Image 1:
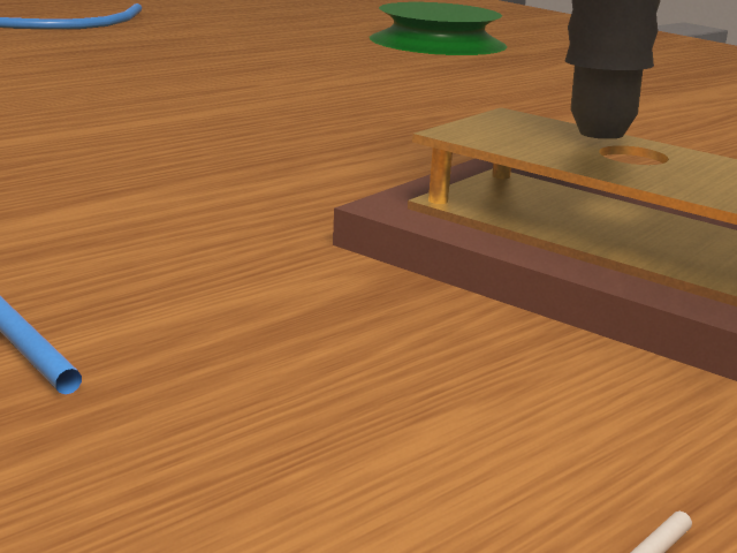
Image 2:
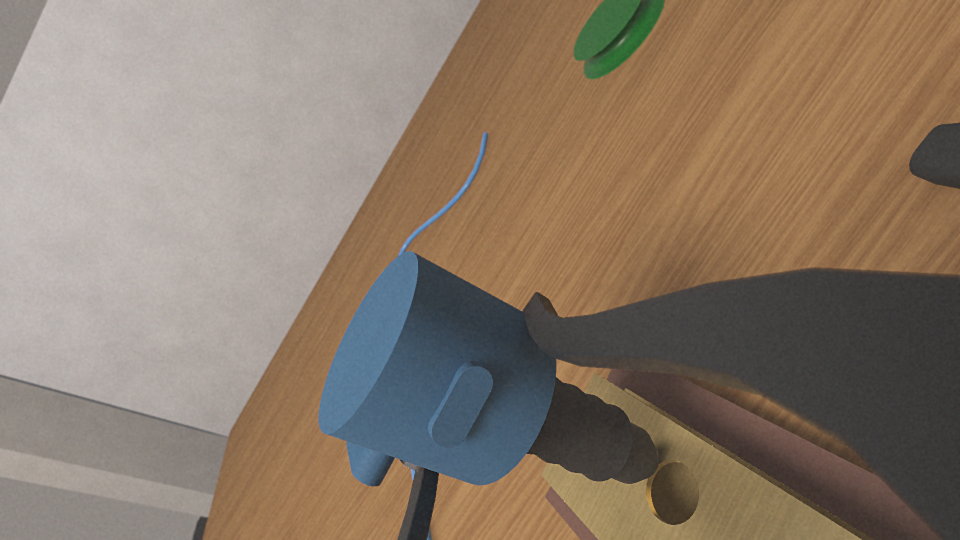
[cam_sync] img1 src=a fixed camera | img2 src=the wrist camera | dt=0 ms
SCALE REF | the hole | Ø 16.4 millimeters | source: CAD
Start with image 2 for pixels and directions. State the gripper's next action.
Swing the held workpiece's back end 3 degrees towards the camera, pivoting on its tip. Shift the held workpiece 5.3 mm down in the image and 9.1 mm towards the camera. Then guide it straight in.
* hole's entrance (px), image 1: [633, 155]
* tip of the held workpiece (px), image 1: [601, 134]
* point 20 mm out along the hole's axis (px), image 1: [646, 71]
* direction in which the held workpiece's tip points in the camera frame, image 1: [-0.02, 0.94, 0.34]
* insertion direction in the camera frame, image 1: [-0.06, 0.92, 0.38]
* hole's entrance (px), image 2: [671, 491]
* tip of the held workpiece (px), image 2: [643, 460]
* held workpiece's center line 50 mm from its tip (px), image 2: [510, 400]
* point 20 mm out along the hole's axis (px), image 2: [623, 473]
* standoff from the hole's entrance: 2.5 mm
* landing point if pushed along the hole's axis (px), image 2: [649, 462]
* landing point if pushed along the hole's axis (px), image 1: [600, 144]

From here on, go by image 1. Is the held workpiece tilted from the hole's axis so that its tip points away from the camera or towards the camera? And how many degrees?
towards, 2 degrees
